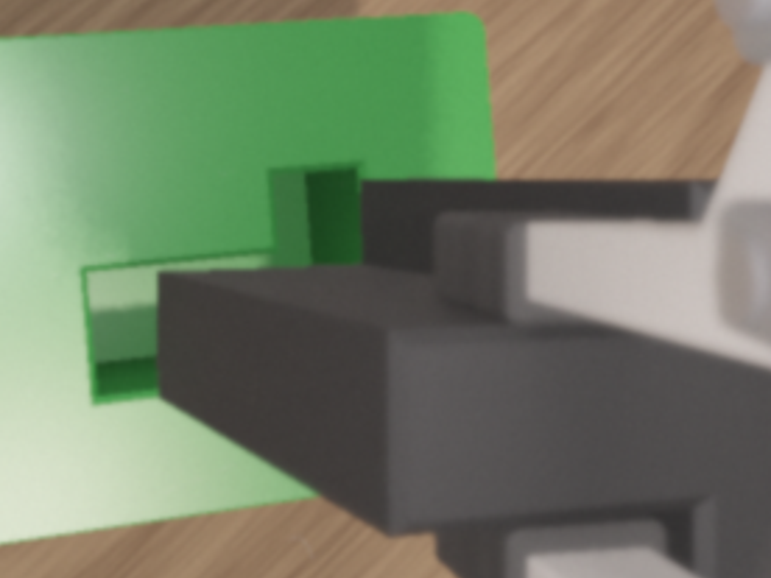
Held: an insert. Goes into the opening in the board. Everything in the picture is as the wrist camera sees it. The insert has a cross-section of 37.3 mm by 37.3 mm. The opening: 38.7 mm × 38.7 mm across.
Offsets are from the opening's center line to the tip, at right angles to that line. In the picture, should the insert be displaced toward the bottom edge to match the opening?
Yes

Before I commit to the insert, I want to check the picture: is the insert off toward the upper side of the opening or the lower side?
It's off toward the upper side in the picture.

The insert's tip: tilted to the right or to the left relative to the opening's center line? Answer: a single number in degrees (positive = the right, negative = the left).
-5

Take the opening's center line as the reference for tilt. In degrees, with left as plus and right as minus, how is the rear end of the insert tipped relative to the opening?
-5°

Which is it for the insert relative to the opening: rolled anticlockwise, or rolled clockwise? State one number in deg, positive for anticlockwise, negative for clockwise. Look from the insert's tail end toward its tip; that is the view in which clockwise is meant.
-5

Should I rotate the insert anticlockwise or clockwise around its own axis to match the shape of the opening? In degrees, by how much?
Anticlockwise, 5°
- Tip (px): [300, 326]
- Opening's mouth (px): [235, 319]
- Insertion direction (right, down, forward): [-0.28, 0.00, 0.96]
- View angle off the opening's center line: 13°
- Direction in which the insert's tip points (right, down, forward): [-0.36, 0.02, 0.93]

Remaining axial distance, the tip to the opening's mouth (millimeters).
Hard to tell from nearly end-on: about 7 to 29 mm. A side view would help.
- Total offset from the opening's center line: 5 mm
